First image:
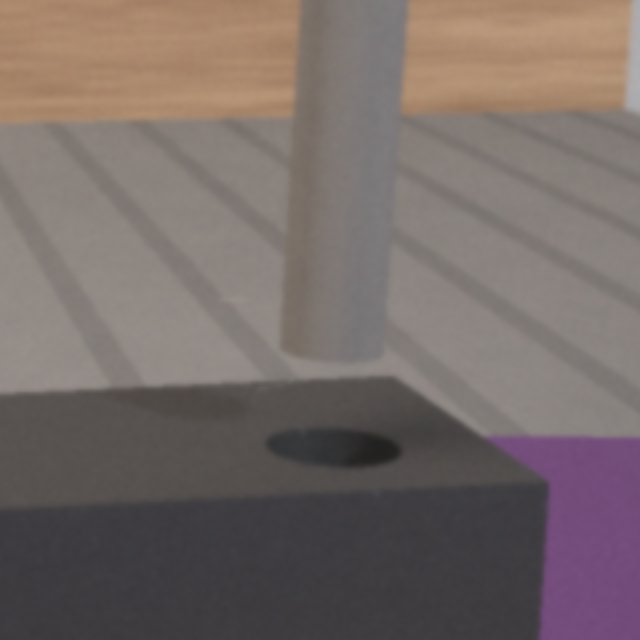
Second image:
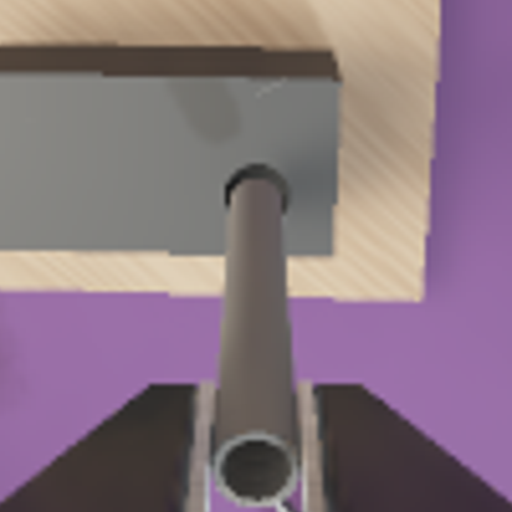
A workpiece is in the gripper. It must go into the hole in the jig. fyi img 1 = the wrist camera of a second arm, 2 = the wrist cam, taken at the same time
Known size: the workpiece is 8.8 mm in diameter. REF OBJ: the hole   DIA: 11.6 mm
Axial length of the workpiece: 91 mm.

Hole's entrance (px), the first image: x=333, y=447
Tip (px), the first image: x=330, y=350
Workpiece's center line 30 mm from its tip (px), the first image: x=353, y=6
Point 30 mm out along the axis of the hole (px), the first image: x=346, y=108
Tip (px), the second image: x=255, y=202
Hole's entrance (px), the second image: x=257, y=195
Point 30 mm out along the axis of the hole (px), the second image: x=252, y=250
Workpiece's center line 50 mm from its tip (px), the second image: x=255, y=313
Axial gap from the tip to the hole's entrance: 8 mm
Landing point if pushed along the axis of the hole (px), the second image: x=257, y=189
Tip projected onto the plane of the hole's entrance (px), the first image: x=327, y=443
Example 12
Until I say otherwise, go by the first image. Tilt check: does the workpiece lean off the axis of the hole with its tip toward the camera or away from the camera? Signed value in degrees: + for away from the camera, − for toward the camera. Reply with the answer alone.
-0.7
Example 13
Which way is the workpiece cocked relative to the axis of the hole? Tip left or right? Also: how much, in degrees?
Left, 1.5°
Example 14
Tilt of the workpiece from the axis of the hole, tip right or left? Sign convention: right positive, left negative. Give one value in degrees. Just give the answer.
-1.5
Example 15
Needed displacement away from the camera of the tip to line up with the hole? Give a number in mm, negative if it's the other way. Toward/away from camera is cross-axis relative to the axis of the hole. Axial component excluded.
-1
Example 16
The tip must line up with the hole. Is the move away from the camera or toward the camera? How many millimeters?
Toward, 1 mm
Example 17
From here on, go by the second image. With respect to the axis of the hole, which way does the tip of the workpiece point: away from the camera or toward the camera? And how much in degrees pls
Away, 0.2°
